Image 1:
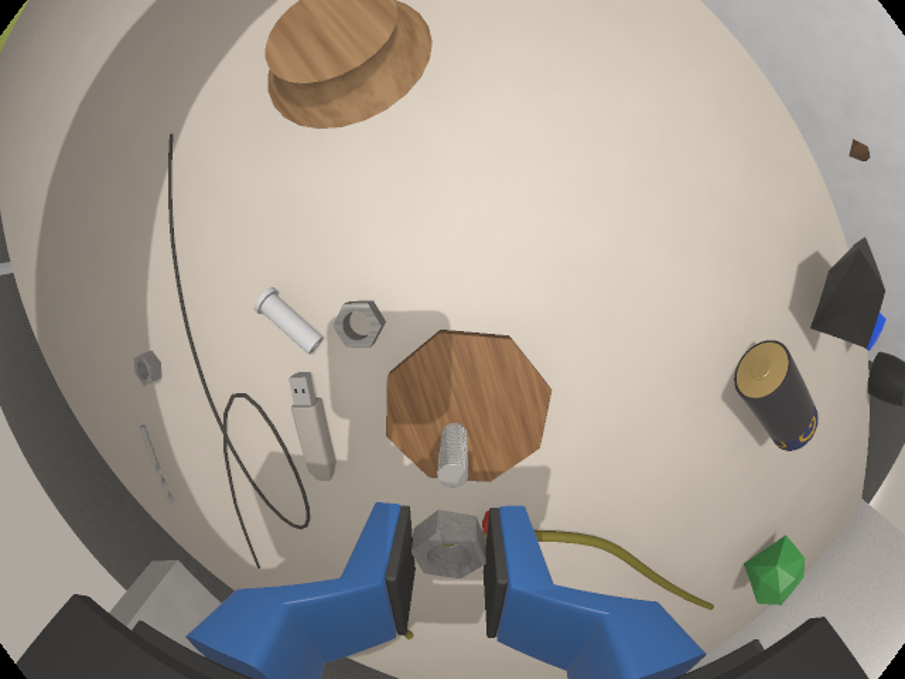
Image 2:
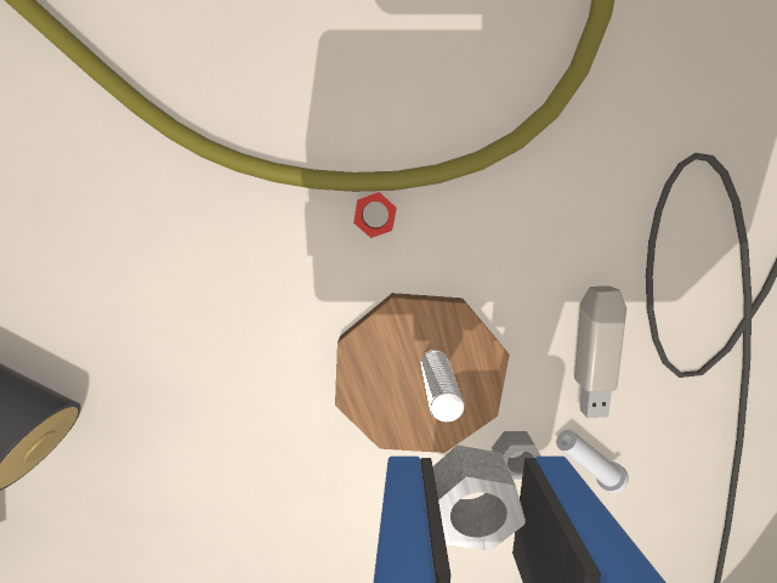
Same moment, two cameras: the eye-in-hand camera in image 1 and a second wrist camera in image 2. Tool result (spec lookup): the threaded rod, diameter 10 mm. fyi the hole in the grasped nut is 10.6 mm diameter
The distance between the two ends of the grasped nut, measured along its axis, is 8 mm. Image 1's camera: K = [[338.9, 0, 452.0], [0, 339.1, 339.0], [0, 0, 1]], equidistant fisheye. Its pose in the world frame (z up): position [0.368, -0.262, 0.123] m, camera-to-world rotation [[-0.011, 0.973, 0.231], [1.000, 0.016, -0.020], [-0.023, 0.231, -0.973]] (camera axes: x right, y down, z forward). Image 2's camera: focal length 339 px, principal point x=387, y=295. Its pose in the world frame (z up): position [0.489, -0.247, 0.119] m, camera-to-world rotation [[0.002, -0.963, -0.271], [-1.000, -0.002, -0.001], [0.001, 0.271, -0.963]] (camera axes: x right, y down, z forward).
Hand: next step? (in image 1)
It's lined up and straight, so slide it straight on.

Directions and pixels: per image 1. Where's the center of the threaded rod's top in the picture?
x=452, y=476

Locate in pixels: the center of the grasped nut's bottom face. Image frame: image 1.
x=450, y=533

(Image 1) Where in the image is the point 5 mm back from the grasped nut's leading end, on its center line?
x=449, y=547

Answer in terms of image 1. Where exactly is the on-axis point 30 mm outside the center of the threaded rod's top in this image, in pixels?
x=449, y=546

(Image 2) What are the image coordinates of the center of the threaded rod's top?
x=447, y=407

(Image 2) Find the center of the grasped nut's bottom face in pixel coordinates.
x=468, y=479

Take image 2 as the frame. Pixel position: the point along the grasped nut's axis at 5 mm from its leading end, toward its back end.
x=474, y=499

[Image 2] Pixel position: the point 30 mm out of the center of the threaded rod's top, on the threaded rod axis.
x=473, y=497

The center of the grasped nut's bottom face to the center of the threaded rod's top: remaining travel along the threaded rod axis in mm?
25 mm

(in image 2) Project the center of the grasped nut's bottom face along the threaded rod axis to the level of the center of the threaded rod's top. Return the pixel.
x=447, y=407

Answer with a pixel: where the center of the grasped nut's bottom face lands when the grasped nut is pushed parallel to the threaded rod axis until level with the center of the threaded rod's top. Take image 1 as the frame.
x=452, y=476
